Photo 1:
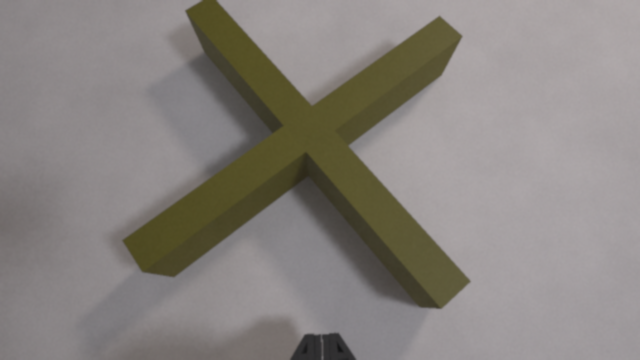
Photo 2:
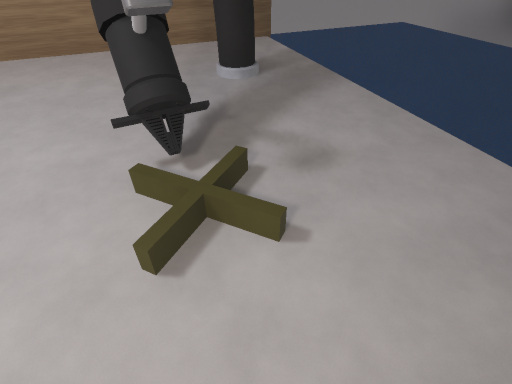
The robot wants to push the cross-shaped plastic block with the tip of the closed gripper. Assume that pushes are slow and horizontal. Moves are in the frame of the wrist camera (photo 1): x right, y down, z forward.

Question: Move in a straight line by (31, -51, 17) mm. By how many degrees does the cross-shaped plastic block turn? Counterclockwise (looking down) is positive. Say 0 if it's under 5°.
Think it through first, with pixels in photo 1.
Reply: The push goes from (322, 347) to (399, 203).
In photo 1, it goes mostly up.
The center of mass is at (310, 143). Projected to the push's height, it's at (309, 135).
The push's line passes right of the center of mass.
Pushing up, right of the center of mass, turns it counterclockwise.
Answer: 15

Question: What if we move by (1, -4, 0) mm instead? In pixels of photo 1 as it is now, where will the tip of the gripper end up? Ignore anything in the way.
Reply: (326, 334)

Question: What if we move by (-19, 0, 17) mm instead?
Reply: (274, 328)

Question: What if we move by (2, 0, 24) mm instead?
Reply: (326, 321)
